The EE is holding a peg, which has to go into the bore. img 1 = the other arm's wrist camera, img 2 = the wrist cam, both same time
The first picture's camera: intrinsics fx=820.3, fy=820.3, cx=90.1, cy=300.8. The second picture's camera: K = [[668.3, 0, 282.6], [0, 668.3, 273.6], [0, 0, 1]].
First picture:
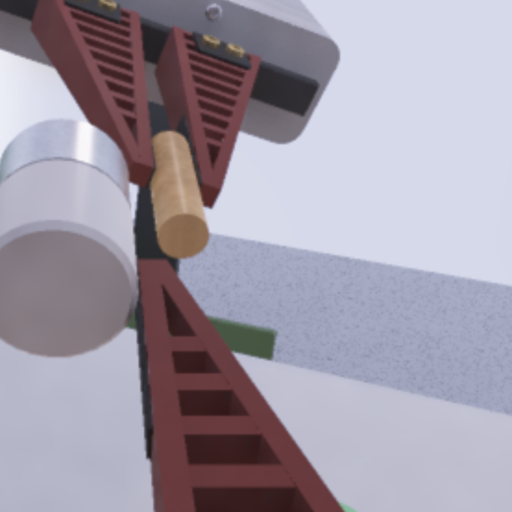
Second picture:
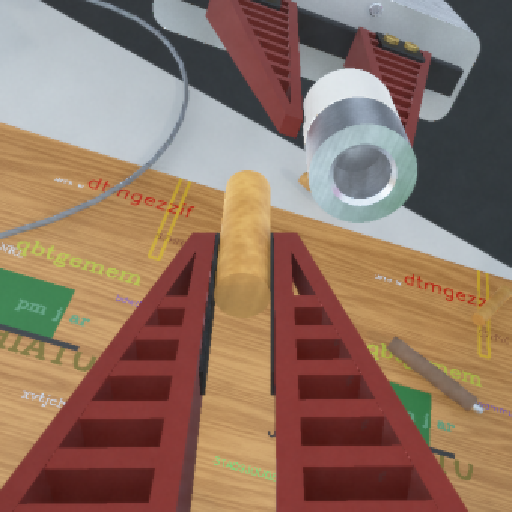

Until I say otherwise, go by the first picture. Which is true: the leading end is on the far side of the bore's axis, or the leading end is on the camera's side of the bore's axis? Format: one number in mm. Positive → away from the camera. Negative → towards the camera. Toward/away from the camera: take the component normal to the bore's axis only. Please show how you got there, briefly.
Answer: The first picture: leading end at (183, 236), bore at (62, 181)
The second picture: leading end at (248, 190), bore at (362, 175)
Let g be the gap along the axis, d the offset away from the first picture's camera, and s the offset to the right in the first picture
s ≈ 21.4 mm
In the first picture it looks -8.6 mm out along the axis: 0.44 g - 0.89 d + 0.15 s = -8.6
In the second picture it looks -3.5 mm out along the axis: 0.46 g + 0.67 d - 0.58 s = -3.5
Solving: g = 0.0 mm, d = 13.3 mm
Answer: 13.3
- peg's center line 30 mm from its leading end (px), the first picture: (170, 168)
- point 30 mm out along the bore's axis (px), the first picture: (66, 118)
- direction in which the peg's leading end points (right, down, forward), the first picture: [0.00, 0.56, -0.83]
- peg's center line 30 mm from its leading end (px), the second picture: (243, 267)
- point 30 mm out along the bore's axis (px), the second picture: (381, 250)
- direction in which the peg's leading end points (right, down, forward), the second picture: [-0.02, -0.57, 0.82]
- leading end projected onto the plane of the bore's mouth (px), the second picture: (248, 189)
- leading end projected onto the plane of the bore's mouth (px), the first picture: (183, 236)
